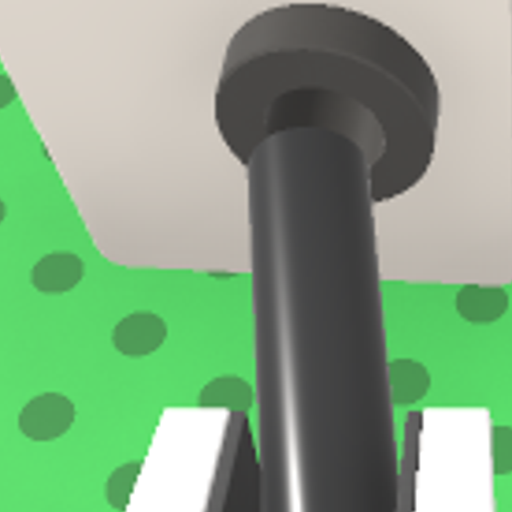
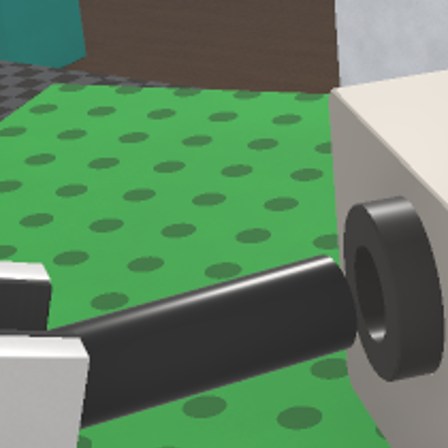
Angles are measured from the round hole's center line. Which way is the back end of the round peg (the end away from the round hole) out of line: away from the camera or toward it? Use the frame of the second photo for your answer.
Toward it
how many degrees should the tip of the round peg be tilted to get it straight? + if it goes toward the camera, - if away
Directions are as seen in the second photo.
+11°
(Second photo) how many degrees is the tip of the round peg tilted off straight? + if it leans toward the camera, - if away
-11°
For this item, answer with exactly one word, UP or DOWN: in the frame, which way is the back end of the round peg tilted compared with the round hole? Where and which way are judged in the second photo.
DOWN
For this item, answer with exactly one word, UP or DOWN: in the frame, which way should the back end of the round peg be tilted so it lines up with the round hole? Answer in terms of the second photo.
UP
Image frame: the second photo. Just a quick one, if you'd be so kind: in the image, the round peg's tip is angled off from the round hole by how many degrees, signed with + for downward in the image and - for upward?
-5°
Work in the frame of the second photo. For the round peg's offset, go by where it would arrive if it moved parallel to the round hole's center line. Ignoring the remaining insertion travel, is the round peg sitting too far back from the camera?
Yes.
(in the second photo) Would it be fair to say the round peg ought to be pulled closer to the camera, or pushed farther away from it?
pulled
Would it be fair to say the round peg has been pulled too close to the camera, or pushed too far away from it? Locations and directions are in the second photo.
pushed
